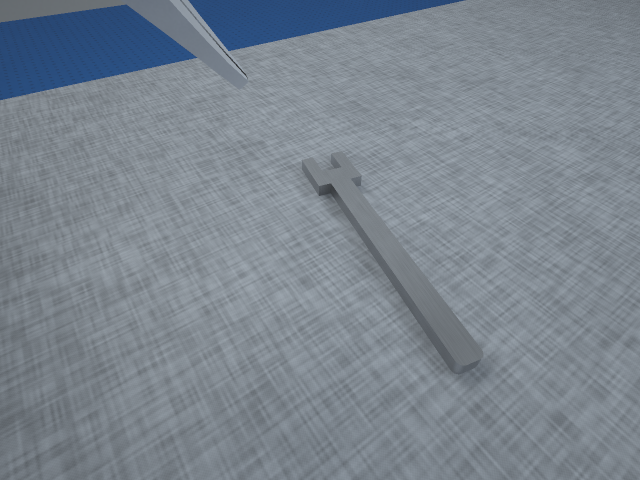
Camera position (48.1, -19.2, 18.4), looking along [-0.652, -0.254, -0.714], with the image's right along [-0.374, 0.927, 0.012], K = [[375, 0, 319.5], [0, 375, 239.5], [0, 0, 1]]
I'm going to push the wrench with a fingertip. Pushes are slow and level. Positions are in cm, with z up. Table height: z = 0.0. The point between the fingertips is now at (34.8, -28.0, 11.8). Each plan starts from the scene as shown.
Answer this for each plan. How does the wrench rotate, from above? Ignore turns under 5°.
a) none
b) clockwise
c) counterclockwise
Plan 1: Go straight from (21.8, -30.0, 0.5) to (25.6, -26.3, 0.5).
a
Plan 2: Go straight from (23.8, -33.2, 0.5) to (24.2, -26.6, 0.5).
b
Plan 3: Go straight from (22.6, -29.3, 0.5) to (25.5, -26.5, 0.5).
a
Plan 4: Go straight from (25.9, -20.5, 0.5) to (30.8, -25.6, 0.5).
c
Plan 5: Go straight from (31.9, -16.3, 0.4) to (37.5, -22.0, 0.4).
b
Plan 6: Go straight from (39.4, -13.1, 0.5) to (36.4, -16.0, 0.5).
a
